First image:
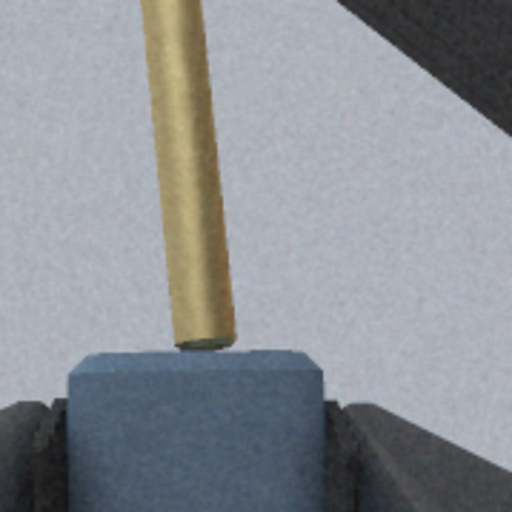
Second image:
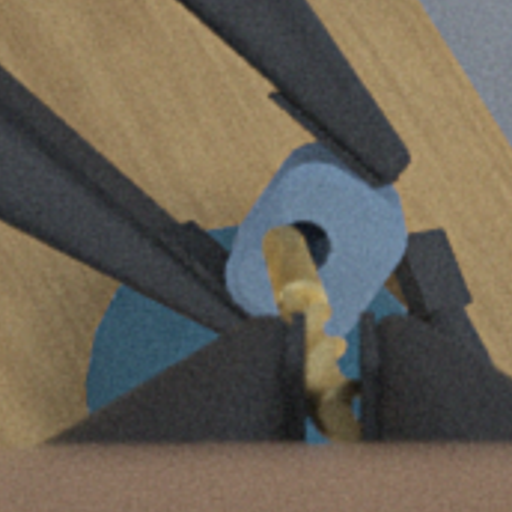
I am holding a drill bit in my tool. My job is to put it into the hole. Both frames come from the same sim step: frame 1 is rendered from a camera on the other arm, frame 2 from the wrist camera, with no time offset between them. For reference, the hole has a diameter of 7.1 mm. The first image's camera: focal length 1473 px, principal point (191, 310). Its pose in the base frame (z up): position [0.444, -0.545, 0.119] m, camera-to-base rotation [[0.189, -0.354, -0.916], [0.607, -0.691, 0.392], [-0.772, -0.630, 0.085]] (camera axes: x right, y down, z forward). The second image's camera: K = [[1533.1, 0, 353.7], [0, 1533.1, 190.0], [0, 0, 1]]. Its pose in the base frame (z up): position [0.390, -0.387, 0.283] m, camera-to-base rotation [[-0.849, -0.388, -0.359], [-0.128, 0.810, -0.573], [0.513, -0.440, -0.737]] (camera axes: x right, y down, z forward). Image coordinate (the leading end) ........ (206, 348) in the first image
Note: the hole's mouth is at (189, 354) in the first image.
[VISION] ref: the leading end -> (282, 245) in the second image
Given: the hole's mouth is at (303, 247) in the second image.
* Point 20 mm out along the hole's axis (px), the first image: (185, 136)
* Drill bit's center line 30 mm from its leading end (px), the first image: (173, 26)
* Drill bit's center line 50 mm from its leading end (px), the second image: (315, 344)
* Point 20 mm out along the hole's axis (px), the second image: (299, 283)
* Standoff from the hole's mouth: 0.4 mm
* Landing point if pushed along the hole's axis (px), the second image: (282, 244)
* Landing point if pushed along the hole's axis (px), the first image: (206, 353)
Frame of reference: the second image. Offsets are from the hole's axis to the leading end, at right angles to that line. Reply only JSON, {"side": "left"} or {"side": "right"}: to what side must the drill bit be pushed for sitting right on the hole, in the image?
{"side": "right"}
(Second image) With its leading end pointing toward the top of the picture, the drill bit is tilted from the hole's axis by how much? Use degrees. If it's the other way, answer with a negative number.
-1
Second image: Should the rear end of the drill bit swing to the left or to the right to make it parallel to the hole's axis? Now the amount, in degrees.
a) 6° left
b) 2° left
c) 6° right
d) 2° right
a
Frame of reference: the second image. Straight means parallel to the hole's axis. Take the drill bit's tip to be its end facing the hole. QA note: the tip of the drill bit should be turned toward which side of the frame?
Right
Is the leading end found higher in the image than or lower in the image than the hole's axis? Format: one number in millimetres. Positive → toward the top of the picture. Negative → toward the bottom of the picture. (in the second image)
0.3
